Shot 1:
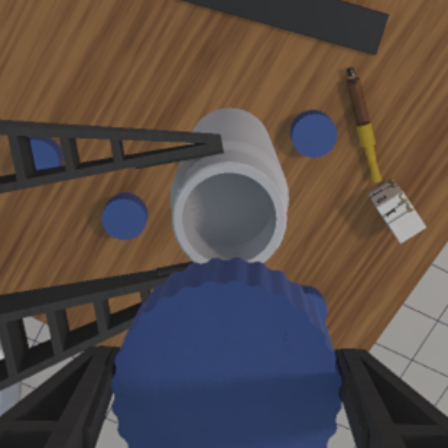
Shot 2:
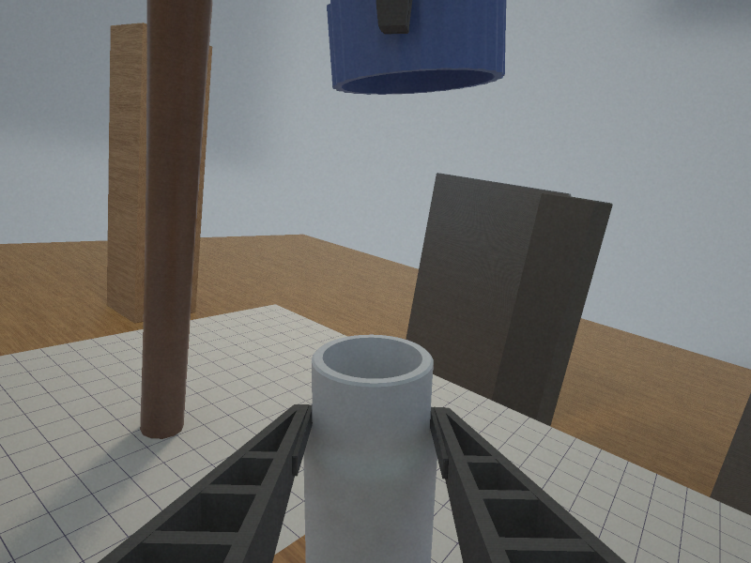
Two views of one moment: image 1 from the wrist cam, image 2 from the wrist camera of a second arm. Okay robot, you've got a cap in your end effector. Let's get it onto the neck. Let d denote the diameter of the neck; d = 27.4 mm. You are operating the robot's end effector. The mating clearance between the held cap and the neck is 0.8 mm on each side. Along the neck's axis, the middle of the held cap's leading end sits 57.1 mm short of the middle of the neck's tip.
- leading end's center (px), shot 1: [229, 357]
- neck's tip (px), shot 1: [229, 219]
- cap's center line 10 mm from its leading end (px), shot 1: [226, 384]
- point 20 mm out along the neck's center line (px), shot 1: [229, 243]
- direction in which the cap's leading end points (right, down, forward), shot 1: [0.03, -0.06, 1.00]
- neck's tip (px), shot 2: [372, 355]
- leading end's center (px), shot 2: [416, 83]
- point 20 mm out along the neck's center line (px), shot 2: [374, 269]
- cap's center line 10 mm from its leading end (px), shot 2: [415, 25]
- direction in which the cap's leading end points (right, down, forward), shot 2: [0.05, 0.96, 0.27]
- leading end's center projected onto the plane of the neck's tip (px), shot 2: [405, 358]
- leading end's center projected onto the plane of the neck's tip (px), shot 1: [229, 249]
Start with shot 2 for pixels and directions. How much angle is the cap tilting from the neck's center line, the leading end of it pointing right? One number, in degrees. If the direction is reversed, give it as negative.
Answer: 4
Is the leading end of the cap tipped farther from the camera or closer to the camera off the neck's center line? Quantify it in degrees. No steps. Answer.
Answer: farther, 1°
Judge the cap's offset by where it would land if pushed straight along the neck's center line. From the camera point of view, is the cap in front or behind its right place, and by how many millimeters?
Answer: In front, 1 mm
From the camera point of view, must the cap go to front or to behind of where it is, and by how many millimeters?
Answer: To behind, 1 mm
